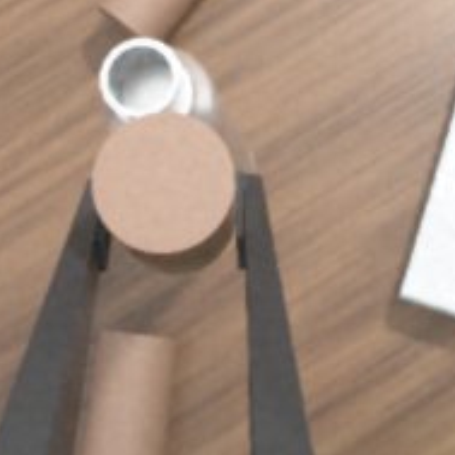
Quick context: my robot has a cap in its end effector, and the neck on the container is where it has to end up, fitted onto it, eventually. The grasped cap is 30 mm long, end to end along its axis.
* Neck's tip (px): [139, 77]
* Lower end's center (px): [177, 215]
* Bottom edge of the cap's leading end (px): [176, 275]
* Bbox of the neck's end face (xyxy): [99, 38, 180, 117]
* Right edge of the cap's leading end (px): [236, 215]
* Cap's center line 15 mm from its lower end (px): [171, 199]
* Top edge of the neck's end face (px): [141, 38]
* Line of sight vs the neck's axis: 17°
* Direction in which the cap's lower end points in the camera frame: [-0.01, 0.29, 0.96]
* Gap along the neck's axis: 4 mm
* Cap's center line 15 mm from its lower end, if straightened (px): [159, 200]
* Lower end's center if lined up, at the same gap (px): [135, 71]
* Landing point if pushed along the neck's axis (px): [181, 218]
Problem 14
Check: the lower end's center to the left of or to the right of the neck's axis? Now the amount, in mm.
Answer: Right, 7 mm
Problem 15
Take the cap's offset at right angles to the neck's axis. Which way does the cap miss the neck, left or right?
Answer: right
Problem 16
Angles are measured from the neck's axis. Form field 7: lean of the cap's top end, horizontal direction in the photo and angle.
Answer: Right, 6°
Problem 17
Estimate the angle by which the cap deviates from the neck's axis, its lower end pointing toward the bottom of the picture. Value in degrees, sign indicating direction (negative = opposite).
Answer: +1
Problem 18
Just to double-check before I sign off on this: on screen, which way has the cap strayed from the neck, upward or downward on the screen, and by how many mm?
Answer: Downward, 21 mm
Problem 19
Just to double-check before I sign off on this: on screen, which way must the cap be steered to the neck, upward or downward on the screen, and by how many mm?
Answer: Upward, 21 mm
